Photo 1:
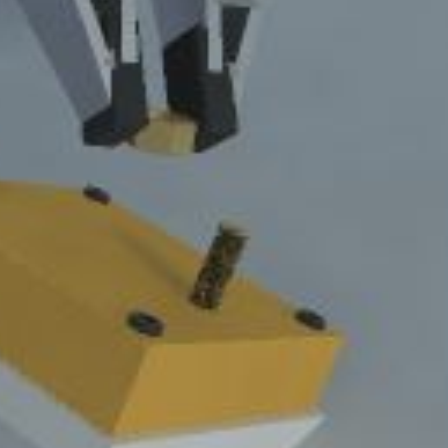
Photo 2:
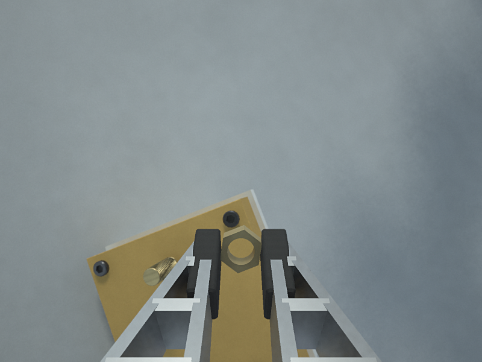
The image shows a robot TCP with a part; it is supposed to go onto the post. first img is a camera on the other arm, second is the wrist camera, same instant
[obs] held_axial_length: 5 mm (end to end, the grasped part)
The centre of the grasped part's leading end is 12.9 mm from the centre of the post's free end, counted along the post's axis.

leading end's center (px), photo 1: [156, 148]
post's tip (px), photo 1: [234, 228]
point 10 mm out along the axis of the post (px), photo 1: [256, 176]
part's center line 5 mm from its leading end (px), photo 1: [161, 116]
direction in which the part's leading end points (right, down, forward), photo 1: [-0.17, 0.96, 0.21]
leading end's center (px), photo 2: [240, 245]
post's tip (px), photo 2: [151, 277]
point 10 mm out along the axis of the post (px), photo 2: [135, 287]
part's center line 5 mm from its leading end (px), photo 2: [240, 251]
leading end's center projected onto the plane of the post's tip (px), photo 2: [248, 236]
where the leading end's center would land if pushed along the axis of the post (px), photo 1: [125, 223]
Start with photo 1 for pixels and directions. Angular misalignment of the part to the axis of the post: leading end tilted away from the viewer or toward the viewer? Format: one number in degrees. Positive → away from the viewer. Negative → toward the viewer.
2
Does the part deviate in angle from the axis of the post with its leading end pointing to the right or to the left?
right
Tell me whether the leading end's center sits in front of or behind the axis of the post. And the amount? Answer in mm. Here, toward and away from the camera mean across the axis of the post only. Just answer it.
in front, 30.0 mm
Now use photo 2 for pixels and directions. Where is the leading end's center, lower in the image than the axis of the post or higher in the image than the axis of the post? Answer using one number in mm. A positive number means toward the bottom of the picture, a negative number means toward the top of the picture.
-13.9
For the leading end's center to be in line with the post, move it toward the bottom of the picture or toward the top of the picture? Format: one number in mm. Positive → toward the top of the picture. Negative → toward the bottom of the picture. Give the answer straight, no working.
-13.9
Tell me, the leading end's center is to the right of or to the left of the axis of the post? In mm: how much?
right, 31.6 mm
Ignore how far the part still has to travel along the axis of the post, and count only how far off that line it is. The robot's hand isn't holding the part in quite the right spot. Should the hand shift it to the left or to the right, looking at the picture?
It should shift it to the left.
